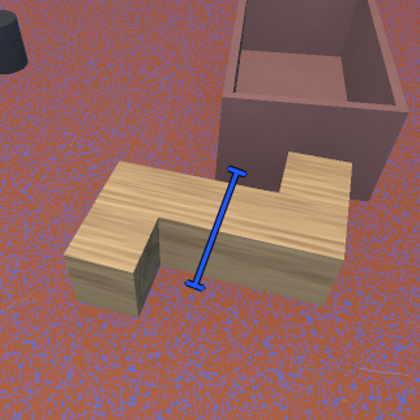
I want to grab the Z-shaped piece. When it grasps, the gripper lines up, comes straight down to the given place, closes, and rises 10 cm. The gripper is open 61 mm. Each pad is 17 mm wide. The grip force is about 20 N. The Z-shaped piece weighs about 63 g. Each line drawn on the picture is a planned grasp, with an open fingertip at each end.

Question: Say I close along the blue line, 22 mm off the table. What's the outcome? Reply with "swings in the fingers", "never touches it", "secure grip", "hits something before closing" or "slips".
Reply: secure grip
